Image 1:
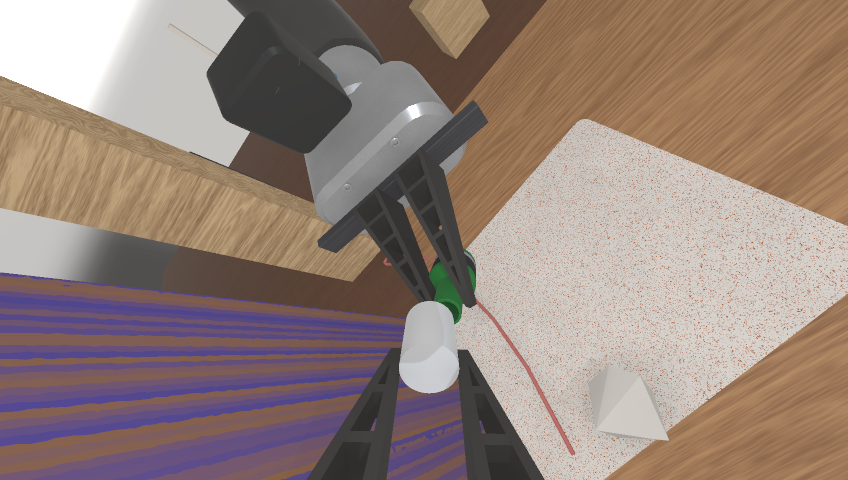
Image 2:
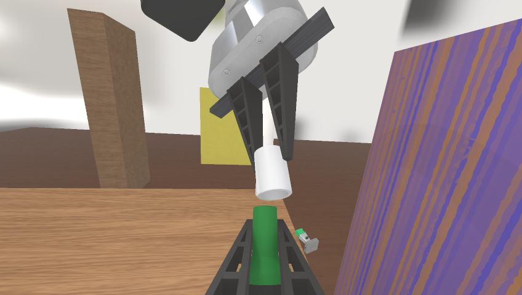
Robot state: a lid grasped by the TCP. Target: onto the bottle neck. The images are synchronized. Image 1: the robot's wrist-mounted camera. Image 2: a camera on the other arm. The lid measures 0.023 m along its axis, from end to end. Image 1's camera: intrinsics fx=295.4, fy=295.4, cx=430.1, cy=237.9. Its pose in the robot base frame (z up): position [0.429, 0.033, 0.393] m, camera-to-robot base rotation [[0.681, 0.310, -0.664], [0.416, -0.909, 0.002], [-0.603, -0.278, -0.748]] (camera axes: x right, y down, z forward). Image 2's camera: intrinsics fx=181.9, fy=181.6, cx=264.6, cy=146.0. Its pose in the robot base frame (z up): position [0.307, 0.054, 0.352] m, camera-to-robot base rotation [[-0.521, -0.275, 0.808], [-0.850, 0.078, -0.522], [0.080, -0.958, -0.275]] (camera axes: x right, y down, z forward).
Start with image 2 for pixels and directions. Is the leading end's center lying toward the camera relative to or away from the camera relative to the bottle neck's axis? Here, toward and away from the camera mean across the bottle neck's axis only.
Toward
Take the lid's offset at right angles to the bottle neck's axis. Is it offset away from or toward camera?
Toward
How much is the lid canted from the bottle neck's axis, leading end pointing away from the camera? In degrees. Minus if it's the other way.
-6
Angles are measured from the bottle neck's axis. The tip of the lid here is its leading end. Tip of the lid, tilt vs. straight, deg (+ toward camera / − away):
6°
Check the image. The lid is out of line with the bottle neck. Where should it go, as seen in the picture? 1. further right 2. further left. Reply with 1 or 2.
2
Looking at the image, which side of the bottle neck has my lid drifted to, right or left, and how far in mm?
Right, 4.7 mm
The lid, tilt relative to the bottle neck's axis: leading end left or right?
Right
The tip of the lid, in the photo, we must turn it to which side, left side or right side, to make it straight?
left
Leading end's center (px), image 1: (429, 321)
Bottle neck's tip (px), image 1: (446, 312)
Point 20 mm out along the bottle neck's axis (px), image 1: (440, 346)
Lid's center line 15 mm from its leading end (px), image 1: (429, 349)
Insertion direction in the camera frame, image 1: [0.15, -0.27, 0.95]
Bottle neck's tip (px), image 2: (265, 207)
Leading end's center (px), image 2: (274, 195)
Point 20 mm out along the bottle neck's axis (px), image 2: (265, 168)
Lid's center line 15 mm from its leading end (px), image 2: (271, 167)
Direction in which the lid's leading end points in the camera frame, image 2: [0.10, 0.83, -0.55]
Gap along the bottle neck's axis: 5.3 mm
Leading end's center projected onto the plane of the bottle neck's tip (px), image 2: (275, 206)
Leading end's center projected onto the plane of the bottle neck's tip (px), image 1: (432, 314)
